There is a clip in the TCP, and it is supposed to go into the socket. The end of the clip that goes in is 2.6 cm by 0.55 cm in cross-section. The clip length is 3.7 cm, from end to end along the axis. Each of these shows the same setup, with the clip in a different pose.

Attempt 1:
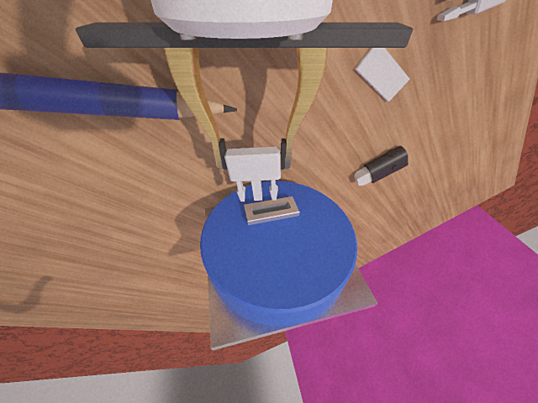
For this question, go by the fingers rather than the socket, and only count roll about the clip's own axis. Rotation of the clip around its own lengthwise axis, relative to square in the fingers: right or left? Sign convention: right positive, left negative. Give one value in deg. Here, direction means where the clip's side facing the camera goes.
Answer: 0
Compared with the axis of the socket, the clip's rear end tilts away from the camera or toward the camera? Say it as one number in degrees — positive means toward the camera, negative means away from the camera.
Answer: +1
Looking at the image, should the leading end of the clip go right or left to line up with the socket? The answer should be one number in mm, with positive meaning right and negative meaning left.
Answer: +9
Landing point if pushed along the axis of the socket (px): (259, 210)
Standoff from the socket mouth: 13 mm

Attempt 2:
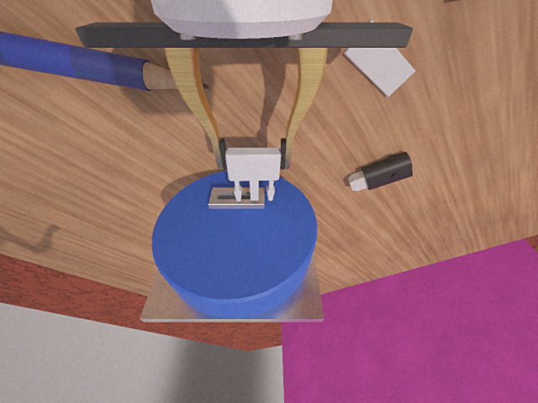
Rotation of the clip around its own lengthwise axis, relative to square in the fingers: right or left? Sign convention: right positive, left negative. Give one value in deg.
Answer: +3
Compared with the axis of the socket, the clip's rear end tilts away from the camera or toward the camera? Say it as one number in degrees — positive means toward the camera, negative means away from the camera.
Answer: 0
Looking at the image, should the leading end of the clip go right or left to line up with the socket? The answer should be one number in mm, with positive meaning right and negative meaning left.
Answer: -11
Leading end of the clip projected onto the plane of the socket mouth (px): (254, 200)
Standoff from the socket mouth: 2 mm

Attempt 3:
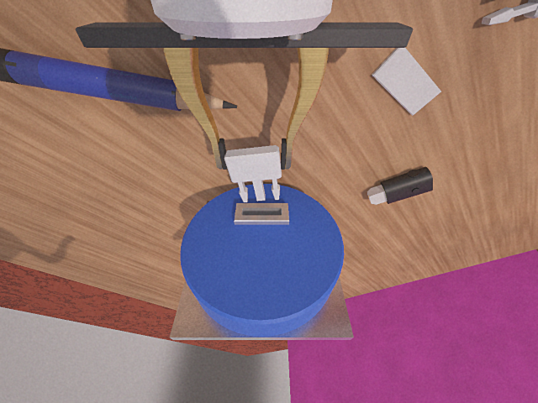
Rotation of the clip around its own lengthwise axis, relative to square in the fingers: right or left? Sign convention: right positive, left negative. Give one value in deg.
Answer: 0
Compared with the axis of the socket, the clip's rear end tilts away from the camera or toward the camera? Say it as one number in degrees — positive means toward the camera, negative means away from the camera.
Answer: 0
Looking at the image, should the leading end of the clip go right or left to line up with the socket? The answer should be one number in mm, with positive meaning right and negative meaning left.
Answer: 0
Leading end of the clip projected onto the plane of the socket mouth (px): (261, 208)
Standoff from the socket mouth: 11 mm

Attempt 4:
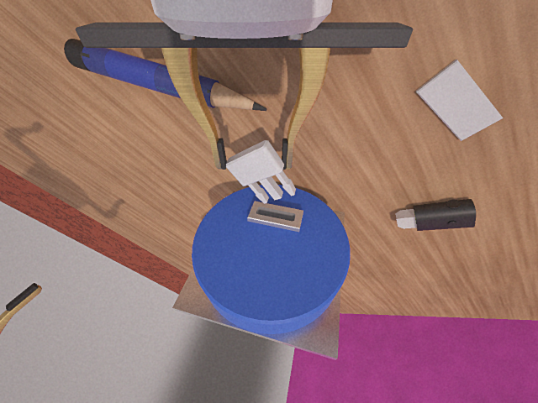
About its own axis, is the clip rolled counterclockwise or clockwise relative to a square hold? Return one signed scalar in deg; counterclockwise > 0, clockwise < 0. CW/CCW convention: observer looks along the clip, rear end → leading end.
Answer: -17
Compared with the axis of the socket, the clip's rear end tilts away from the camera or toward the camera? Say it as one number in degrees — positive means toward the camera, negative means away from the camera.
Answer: -8
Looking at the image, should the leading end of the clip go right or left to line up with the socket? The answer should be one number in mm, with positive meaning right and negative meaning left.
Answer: -2
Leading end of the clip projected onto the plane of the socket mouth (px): (278, 214)
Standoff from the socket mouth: 18 mm
